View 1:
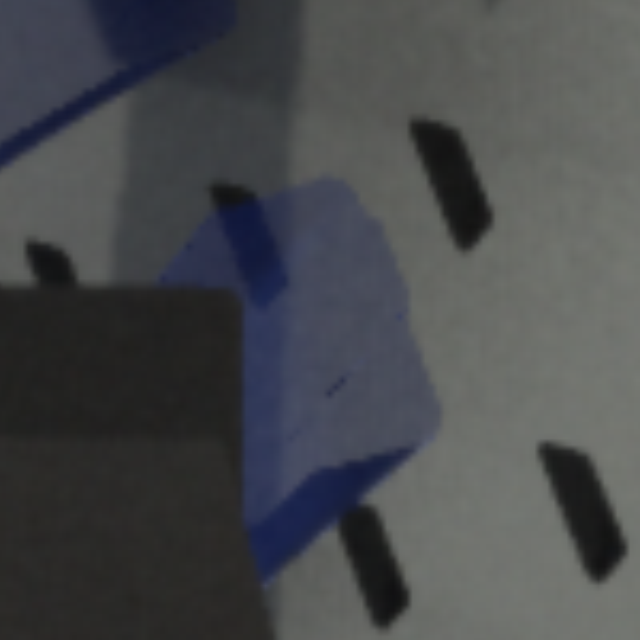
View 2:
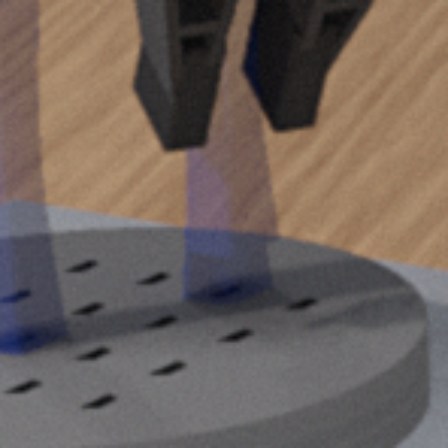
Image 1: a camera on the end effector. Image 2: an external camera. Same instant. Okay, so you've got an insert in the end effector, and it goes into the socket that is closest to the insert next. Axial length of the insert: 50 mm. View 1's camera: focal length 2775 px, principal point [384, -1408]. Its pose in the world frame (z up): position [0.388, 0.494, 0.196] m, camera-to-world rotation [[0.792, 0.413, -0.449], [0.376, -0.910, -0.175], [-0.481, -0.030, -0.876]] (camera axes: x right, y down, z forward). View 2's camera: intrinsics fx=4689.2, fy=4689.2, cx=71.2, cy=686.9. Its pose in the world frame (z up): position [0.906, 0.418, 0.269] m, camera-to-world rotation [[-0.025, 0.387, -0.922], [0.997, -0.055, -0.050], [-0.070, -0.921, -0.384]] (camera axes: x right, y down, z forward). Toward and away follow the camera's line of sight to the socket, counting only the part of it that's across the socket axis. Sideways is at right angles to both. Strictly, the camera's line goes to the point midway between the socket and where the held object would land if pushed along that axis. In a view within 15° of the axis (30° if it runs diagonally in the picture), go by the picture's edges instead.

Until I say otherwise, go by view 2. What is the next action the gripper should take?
It's lined up and straight, so push it straight in.
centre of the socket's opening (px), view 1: [454, 180]
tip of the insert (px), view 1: [378, 263]
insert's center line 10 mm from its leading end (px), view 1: [250, 395]
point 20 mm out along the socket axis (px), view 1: [203, 437]
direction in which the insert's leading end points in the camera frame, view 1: [0.48, 0.03, 0.88]
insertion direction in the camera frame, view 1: [0.48, 0.03, 0.88]
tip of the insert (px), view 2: [234, 281]
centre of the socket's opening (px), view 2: [237, 336]
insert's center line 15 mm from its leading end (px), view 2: [228, 161]
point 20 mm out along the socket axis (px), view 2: [228, 177]
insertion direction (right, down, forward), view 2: [0.07, 0.92, 0.38]
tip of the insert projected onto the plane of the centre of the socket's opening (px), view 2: [238, 336]
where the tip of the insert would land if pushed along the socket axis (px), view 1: [457, 181]
